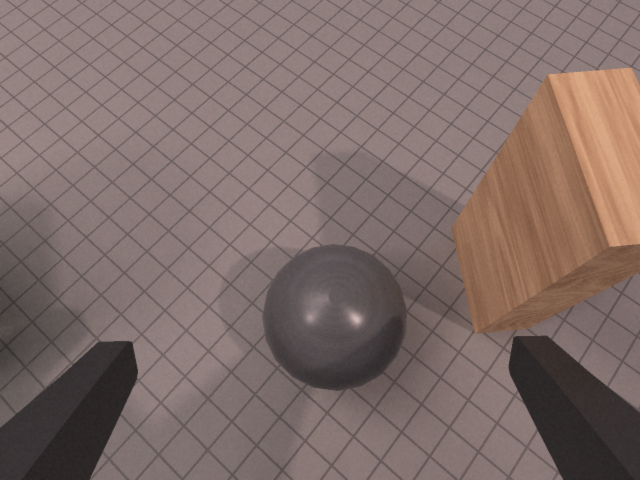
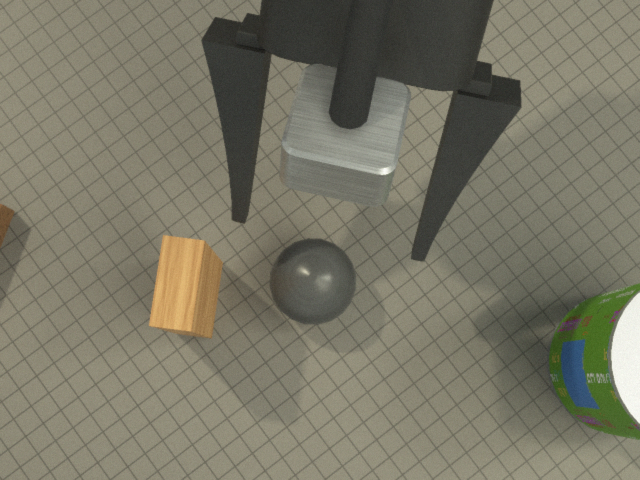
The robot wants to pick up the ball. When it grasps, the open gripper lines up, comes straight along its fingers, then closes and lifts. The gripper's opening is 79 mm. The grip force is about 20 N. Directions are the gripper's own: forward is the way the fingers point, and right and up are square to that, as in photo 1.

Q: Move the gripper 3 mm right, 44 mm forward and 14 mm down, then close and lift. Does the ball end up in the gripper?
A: Yes.

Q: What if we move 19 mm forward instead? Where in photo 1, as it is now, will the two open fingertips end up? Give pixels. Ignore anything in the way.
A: (163, 309) and (481, 305)

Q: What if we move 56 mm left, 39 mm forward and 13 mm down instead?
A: (5, 315) and (268, 312)

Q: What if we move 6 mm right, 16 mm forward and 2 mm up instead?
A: (181, 307) and (510, 303)

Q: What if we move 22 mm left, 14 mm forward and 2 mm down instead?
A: (66, 327) and (395, 322)

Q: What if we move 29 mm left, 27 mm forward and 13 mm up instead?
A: (52, 251) and (364, 247)
